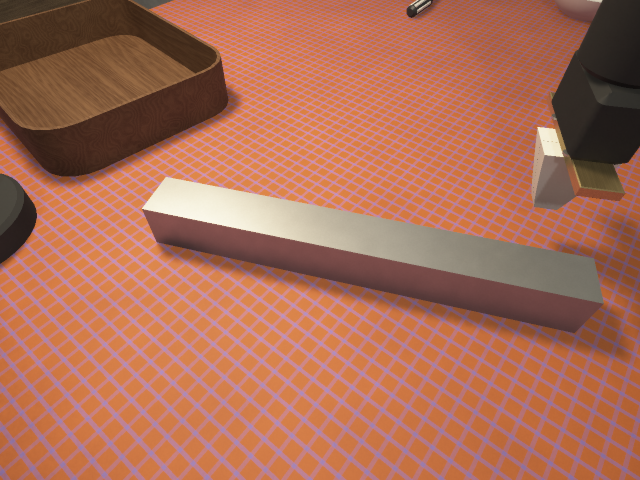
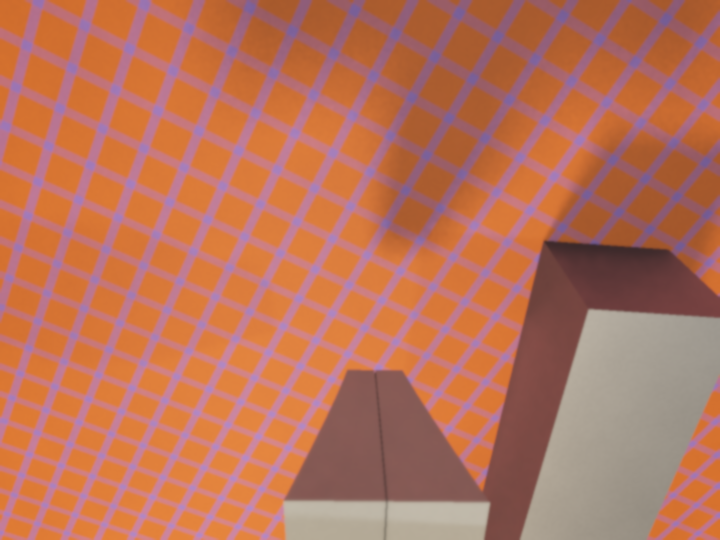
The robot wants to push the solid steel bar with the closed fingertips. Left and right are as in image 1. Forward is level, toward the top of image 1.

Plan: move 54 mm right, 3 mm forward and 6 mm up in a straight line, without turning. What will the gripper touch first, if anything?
Nothing
